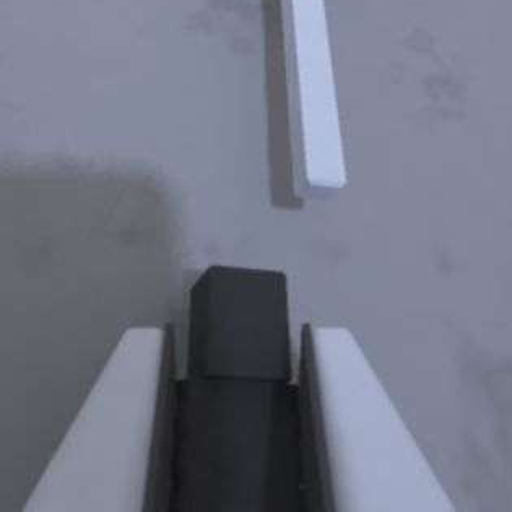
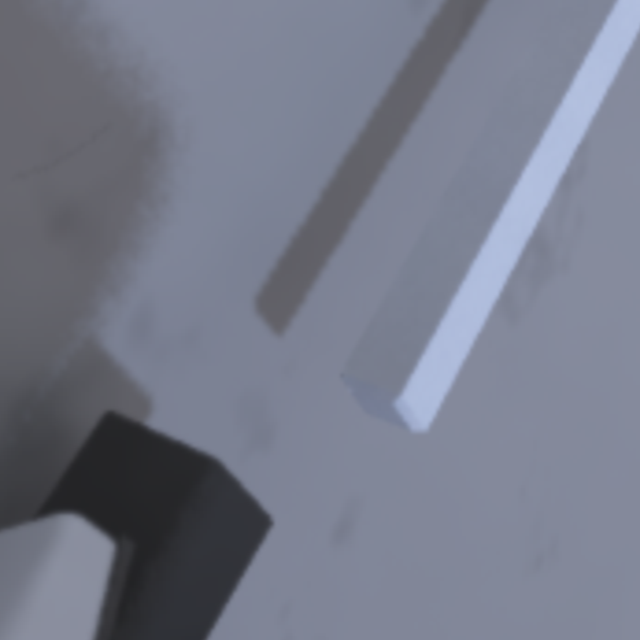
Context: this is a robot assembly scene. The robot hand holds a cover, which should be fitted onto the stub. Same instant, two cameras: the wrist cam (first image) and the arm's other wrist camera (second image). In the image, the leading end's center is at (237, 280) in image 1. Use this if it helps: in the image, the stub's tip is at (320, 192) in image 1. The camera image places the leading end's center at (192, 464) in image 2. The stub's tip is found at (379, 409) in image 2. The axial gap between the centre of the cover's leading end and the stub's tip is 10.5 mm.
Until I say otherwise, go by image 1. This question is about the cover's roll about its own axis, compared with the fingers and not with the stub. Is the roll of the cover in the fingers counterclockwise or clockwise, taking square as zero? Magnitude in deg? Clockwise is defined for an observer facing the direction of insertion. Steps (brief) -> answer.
Across its leading end, its midline runs from (198, 276) to (274, 283)
Square in the fingers, that would run from (197, 280) to (276, 280)
So it's rolled about 17° clockwise
Answer: 17 deg clockwise
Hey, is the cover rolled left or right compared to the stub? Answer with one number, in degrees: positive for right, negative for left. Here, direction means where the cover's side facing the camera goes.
3
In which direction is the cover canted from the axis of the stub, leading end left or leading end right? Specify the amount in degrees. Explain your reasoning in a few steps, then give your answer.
Leading end at (237, 280)
20 mm back along its center line: (237, 493)
If it were straight, that would be at (237, 493)
The difference has a component of 0.0 px right
At about 10.33 px/mm, that's 0.0 / 10.33 = 0.0 mm
Its rear end leans asin(0.0 / 20) = 0° that way
Answer: 0 deg
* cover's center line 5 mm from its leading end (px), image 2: (145, 540)
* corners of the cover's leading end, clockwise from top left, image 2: (103, 405), (220, 457), (278, 522), (167, 470)
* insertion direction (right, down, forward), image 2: [0.46, -0.73, 0.52]
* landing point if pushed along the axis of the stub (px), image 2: (281, 319)
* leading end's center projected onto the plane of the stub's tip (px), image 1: (236, 196)
